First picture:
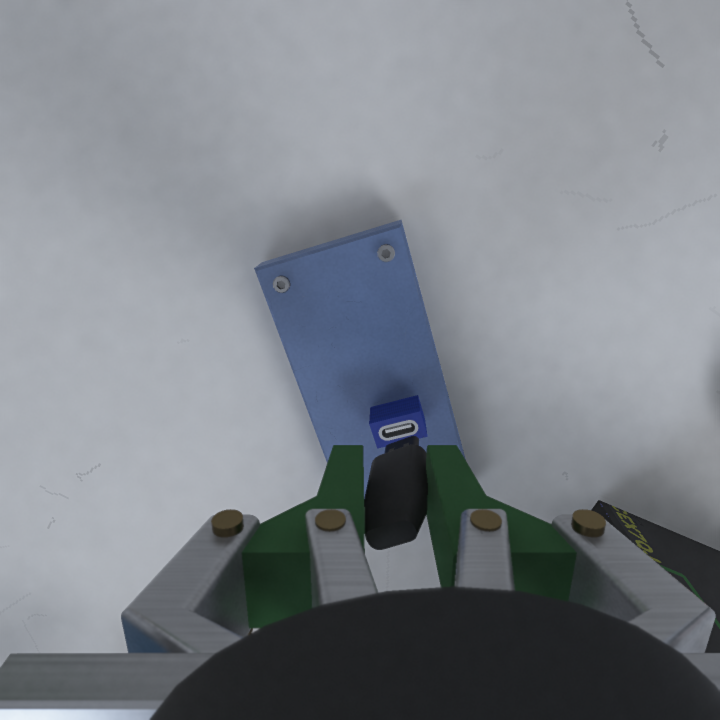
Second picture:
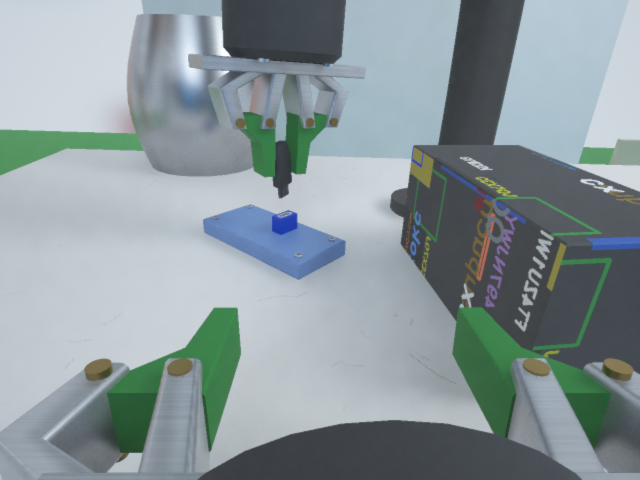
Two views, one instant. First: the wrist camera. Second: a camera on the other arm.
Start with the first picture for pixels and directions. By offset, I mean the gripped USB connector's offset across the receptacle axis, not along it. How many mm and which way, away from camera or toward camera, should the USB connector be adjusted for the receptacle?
2.1 mm away from the camera.
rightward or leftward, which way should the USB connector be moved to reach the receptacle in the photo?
leftward
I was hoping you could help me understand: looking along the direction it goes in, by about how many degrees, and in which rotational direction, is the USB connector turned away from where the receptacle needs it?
9.5° counterclockwise
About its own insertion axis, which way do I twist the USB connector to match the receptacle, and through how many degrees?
Clockwise, through 9.5 degrees.
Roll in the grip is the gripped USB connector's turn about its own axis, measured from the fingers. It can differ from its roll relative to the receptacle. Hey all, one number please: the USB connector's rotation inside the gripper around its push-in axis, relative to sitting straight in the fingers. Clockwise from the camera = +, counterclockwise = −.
-26.7°
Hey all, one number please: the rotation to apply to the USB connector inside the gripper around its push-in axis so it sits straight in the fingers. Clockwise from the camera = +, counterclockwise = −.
26.7°
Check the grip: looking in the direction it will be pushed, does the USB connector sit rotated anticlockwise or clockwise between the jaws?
It sits rotated anticlockwise between the jaws.
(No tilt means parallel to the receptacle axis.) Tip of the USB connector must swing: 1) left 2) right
1
